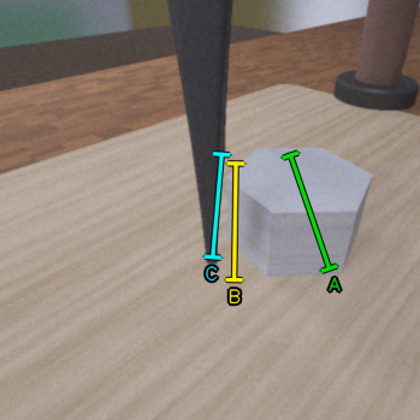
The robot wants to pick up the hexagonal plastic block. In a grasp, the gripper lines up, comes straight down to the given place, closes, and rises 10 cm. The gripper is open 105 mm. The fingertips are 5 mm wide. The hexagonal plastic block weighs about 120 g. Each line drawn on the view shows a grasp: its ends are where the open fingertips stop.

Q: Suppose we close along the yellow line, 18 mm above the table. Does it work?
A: No
